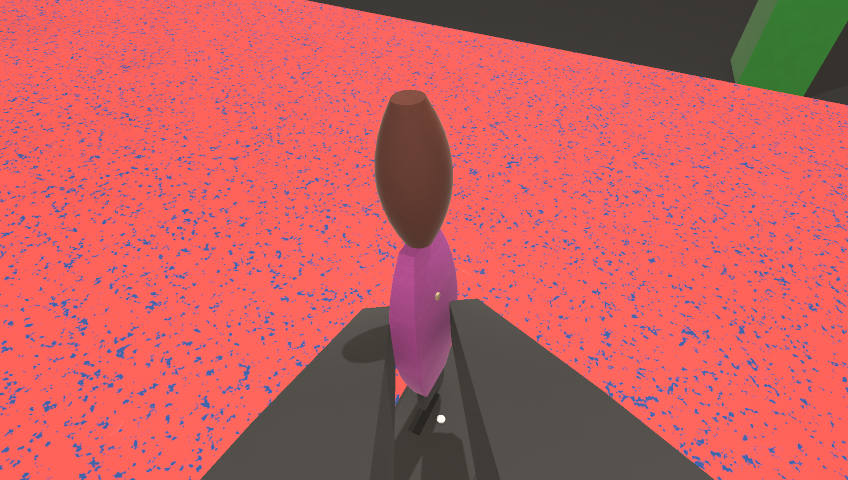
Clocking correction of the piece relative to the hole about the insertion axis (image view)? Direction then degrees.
CCW 2 deg
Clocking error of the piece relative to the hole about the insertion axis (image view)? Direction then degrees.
CW 2 deg
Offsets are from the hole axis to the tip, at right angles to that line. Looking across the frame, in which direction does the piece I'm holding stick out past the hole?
To the right.
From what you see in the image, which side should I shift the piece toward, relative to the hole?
The left
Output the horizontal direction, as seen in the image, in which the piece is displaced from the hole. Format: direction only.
right
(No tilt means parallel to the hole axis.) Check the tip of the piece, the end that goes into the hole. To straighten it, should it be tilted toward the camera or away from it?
Away from it
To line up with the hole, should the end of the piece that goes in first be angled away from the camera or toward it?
away
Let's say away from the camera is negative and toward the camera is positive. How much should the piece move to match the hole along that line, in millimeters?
+5.2 mm
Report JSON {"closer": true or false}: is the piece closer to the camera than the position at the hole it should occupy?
{"closer": false}
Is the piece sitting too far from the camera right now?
Yes
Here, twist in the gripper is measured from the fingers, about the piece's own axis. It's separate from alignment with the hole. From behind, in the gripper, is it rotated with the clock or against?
with
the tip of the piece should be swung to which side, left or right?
left
